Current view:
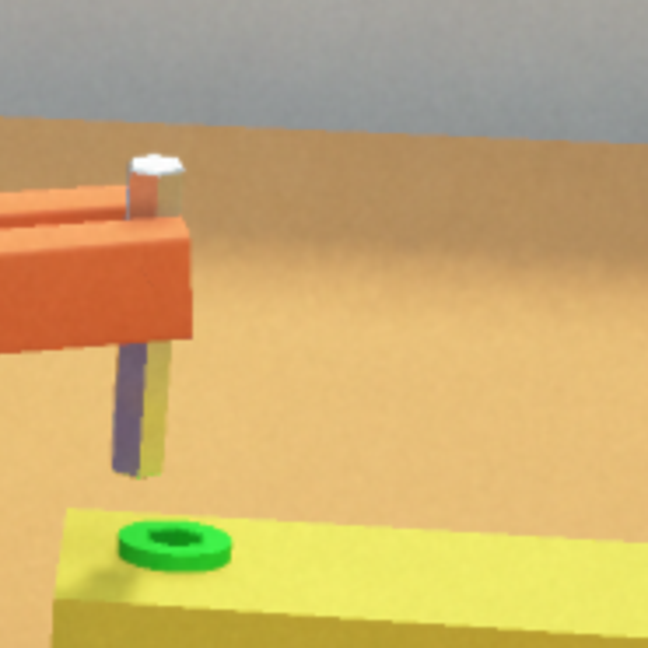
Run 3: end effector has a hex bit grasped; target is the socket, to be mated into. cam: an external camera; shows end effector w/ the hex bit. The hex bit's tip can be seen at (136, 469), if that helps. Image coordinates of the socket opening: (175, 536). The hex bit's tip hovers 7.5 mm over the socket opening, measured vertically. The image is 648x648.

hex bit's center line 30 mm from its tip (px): (153, 205)
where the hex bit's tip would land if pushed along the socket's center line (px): (132, 534)

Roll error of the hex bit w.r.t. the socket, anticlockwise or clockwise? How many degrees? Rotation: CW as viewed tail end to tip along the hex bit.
Hard to tell from this view: somewhere between 4 degrees clockwise and 25 degrees anticlockwise. A closer look or another angle would help.

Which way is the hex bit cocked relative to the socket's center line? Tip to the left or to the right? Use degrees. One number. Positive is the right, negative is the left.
0

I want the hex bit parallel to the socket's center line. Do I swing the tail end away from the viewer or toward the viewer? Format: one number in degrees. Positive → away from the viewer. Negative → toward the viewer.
7

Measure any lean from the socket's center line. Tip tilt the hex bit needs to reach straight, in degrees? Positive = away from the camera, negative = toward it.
-7°
